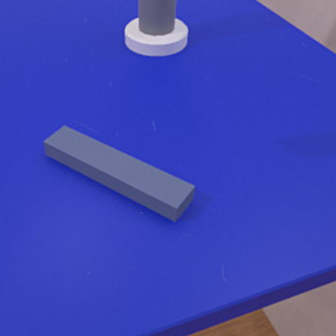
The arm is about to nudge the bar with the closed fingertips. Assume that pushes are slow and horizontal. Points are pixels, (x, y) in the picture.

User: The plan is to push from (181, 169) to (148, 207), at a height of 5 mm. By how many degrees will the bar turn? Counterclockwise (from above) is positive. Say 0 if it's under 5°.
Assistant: -25
